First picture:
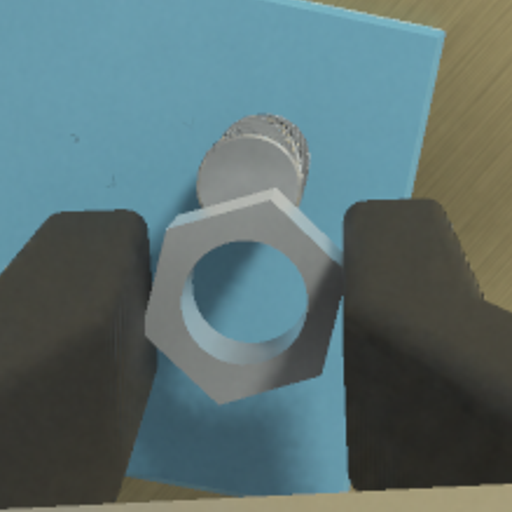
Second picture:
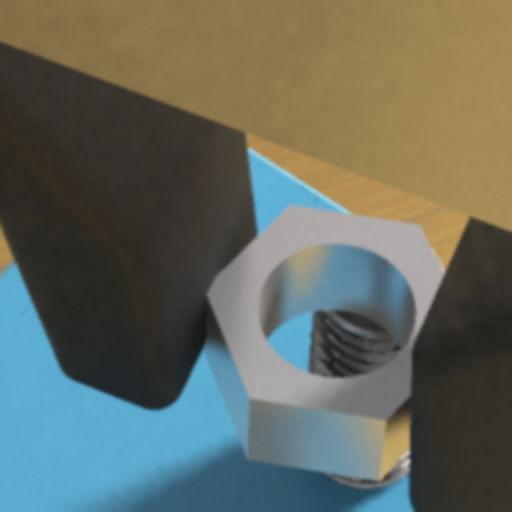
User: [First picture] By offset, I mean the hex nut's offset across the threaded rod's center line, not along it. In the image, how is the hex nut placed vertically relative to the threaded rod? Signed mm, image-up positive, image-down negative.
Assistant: -9.0 mm
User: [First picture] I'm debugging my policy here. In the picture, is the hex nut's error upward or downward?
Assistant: Downward
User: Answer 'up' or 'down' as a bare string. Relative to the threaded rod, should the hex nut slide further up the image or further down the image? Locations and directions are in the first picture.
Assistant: up
